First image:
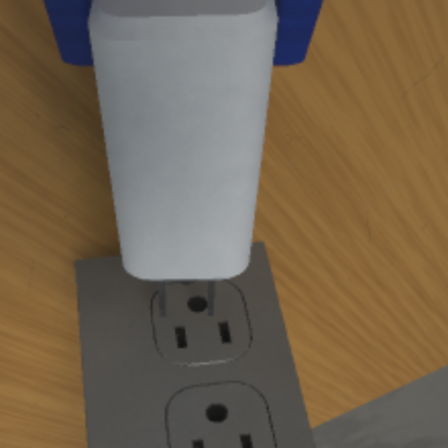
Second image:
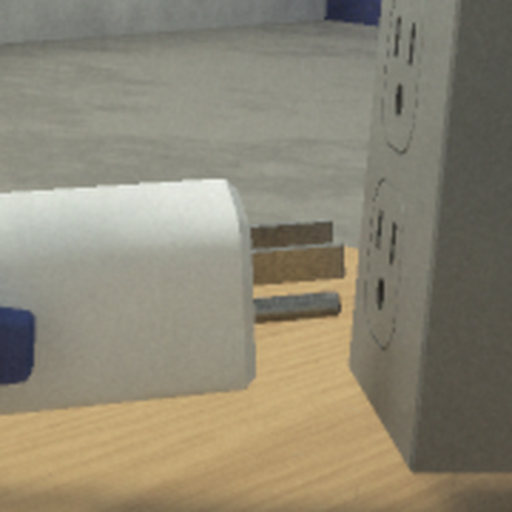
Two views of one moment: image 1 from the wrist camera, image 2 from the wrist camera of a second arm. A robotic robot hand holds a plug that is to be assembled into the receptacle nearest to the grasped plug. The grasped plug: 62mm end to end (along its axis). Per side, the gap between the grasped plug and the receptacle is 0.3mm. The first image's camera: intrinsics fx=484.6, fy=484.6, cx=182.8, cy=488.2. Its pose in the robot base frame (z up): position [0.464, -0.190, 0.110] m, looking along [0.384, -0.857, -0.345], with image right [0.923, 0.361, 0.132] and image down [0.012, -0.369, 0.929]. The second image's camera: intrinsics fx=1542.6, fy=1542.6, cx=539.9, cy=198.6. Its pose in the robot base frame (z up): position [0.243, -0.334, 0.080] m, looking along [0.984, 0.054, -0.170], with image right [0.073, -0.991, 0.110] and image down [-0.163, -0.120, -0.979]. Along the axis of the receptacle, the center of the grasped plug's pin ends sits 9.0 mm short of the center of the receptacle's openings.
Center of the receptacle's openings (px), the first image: [200, 320]
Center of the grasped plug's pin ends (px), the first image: [186, 295]
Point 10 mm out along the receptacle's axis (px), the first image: [201, 295]
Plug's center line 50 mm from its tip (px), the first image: [183, 71]
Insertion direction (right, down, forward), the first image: [0.00, 0.35, 0.94]
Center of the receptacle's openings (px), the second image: [383, 263]
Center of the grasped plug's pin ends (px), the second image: [338, 273]
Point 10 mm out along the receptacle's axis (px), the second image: [330, 261]
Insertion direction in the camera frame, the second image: [0.95, 0.05, 0.31]
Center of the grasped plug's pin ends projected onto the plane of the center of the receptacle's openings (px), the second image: [386, 275]
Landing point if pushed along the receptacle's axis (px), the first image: [186, 317]
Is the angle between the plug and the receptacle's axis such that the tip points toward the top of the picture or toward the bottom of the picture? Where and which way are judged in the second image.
Up
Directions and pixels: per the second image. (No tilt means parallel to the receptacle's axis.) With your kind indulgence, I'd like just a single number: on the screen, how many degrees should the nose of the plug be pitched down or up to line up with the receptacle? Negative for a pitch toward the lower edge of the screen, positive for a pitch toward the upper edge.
-7°
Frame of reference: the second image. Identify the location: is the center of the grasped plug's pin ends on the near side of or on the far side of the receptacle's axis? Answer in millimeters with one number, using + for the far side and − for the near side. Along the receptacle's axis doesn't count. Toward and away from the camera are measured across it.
-3.5
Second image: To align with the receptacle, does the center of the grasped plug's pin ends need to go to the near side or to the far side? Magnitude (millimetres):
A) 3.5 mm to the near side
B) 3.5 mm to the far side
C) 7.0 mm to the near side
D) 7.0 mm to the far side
B
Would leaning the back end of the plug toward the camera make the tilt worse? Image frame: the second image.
No
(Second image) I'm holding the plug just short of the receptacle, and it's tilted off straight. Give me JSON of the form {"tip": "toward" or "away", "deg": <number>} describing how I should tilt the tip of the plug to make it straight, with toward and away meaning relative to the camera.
{"tip": "away", "deg": 2}
